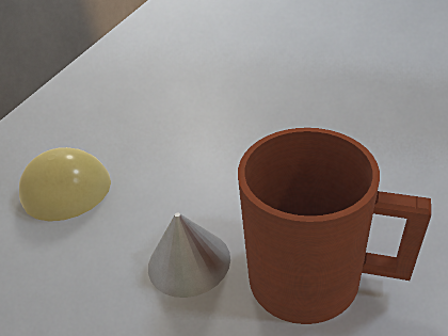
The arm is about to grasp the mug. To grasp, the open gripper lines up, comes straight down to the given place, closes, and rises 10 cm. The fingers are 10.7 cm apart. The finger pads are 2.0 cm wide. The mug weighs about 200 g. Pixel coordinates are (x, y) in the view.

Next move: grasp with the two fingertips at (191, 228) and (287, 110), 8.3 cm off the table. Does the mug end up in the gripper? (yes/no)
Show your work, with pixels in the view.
Way in: clear.
The fingers overlap it by 0.7 cm from their tips.
They meet a corner or a slope.
That's too steep for friction to hold.
Answer: no
